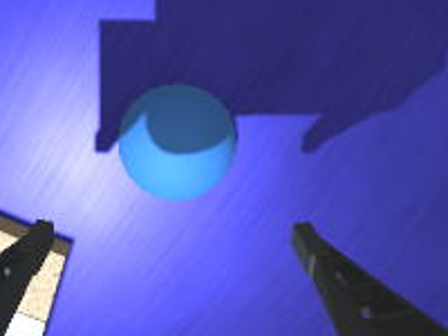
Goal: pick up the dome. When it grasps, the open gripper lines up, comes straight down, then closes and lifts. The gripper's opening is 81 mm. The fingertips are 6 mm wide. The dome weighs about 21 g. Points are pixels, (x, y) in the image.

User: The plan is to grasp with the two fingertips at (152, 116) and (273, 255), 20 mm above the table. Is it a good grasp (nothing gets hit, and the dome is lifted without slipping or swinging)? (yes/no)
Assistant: no
